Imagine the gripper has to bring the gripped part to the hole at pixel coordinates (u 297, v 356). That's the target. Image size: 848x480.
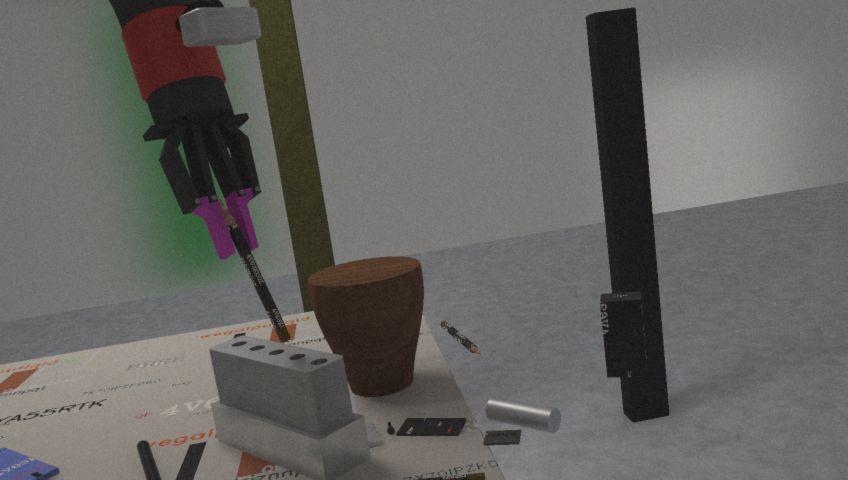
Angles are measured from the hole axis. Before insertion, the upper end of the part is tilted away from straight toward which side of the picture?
Left

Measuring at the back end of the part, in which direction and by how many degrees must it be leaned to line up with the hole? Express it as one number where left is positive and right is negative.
-13°

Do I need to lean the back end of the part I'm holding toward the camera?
No.

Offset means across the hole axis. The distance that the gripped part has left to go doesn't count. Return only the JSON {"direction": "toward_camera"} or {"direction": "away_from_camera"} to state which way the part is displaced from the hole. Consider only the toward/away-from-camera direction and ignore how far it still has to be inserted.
{"direction": "away_from_camera"}

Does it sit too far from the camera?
Yes.

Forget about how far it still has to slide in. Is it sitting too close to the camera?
No

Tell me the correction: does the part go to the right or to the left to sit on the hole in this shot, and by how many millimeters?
To the right, 7.1 millimeters

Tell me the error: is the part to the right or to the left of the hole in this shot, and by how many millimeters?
To the left, 7.1 millimeters
